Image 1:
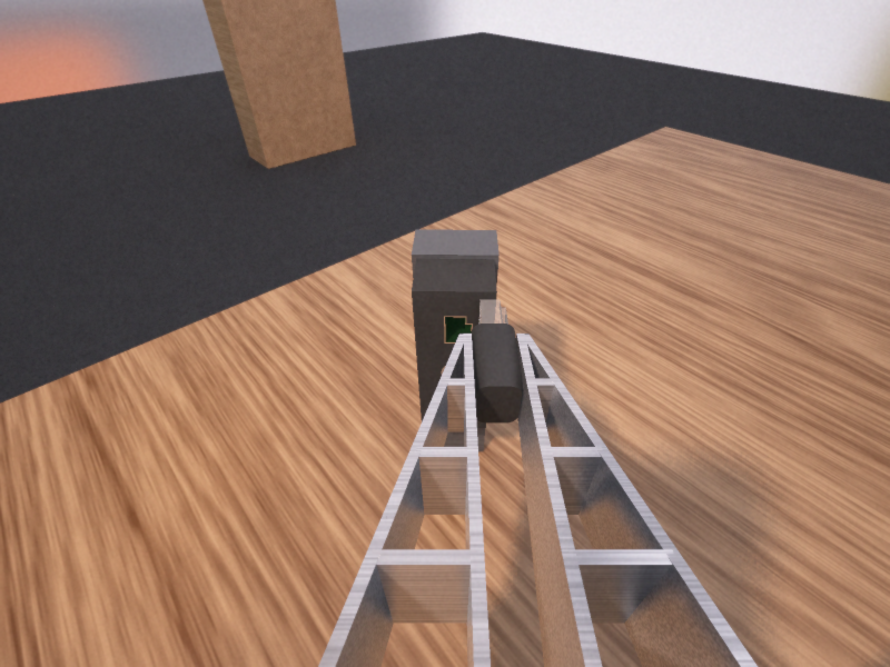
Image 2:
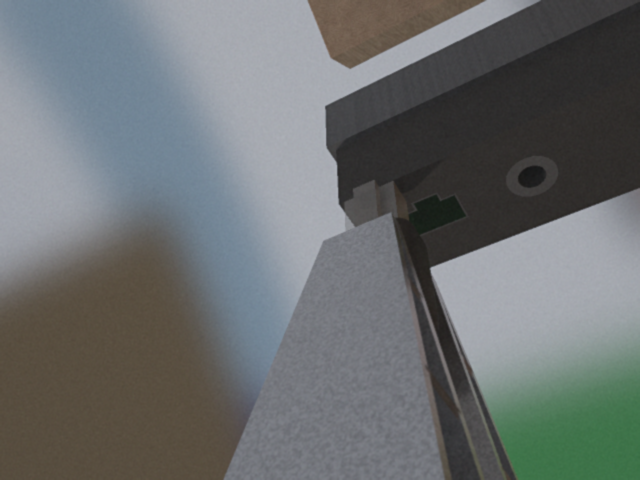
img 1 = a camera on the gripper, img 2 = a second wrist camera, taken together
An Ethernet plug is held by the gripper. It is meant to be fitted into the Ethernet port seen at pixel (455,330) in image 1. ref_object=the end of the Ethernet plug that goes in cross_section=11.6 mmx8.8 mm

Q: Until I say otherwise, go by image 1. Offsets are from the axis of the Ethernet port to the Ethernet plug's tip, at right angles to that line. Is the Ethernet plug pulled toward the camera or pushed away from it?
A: pulled

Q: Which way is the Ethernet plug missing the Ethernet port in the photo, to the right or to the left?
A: It's missing it to the right.

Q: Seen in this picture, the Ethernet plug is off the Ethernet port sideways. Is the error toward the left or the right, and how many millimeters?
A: Toward the right, 12 mm

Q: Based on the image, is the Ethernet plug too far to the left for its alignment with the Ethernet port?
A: No
